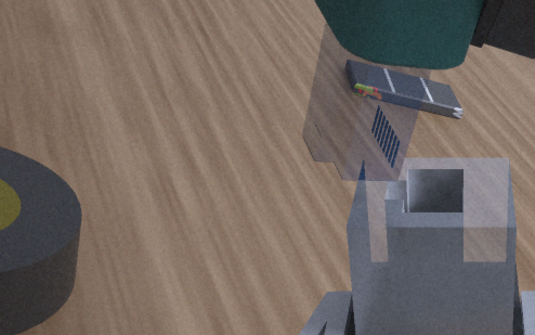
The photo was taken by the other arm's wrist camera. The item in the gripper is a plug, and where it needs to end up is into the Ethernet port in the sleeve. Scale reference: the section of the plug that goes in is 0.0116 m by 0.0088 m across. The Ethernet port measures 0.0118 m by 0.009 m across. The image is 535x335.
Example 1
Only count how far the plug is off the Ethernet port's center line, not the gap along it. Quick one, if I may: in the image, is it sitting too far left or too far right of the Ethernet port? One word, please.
left

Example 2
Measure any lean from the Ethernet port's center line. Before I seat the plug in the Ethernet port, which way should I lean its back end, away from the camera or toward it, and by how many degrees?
Away from the camera, by 9.3 degrees.

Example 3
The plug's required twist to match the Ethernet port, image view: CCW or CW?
CW

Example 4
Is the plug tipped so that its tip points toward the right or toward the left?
Its tip points toward the left.
